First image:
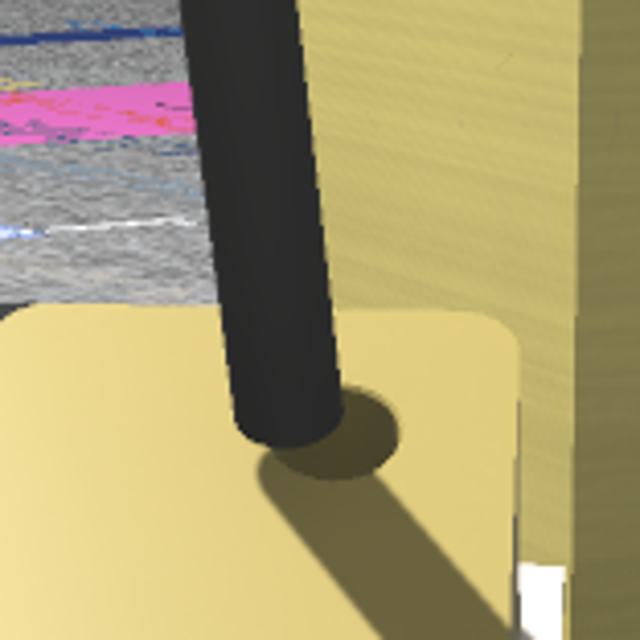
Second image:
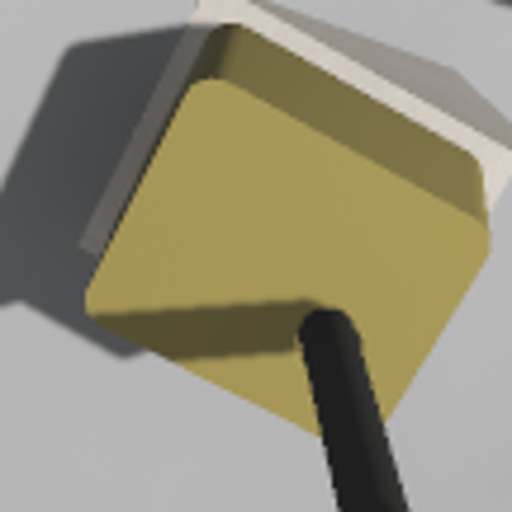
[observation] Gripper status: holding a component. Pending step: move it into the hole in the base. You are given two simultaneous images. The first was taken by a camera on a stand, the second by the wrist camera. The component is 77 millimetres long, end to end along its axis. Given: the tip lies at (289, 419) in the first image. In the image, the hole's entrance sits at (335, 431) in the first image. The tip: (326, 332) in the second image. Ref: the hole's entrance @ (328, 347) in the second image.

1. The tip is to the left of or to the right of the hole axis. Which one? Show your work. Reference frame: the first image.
Tip at (289, 419), hole at (335, 431)
Gap along the axis ≈ 2.8 mm
Pushed straight in, it lands at (291, 448)
Its miss has a component of 45.2 px left
Scale that way ≈ 15.54 px/mm
Offset = 45.2 / 15.54 = 2.9 mm
Final answer: left

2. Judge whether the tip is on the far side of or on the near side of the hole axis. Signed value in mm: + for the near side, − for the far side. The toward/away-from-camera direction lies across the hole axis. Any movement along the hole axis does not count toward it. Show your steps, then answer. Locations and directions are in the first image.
The first image: tip at (289, 419), hole at (335, 431)
The second image: tip at (326, 332), hole at (328, 347)
Let g be the gap along the axis, d the offset away from the first image's camera, and s the offset to the right in the first image
s ≈ -2.9 mm
In the first image it looks 0.9 mm out along the axis: 0.69 g + 0.72 d + 0.01 s = 0.9
In the second image it looks -0.4 mm across the axis (right is positive): 0.95 d - 0.31 s = -0.4
Solving: g = 2.8 mm, d = -1.4 mm
Final answer: +1.4

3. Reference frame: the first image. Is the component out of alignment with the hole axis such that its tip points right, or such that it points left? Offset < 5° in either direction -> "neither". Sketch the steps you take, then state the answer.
Tip at (289, 419)
30 mm back along its center line: (242, 39)
If it were straight, that would be at (270, 73)
The difference has a component of 26.7 px left
At about 16.78 px/mm, that's 26.7 / 16.78 = 1.6 mm
Its rear end leans asin(1.6 / 30) = 3° that way, so its tip points right
Final answer: neither

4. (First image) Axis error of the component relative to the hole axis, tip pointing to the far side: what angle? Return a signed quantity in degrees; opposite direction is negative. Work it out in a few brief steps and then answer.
If it were straight, the component would be seen about 44° from end-on
It's seen about 51° from end-on
Its rear end leans 51 - 44 = 7° to the far side, so its tip points to the near side
Final answer: -7

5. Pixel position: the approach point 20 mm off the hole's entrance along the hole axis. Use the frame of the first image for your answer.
(325, 210)

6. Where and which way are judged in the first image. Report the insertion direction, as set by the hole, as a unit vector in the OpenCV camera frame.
[0.16, 0.72, 0.67]

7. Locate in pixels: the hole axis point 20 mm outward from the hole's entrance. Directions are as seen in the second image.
(322, 412)

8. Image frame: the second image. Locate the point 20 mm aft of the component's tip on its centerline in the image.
(343, 396)

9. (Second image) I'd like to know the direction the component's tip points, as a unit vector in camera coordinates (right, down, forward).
[-0.13, -0.52, 0.84]

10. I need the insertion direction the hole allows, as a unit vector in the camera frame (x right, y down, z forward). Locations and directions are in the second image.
[0.00, -0.52, 0.85]

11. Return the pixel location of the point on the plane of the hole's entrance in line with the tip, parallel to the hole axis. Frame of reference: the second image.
(327, 324)
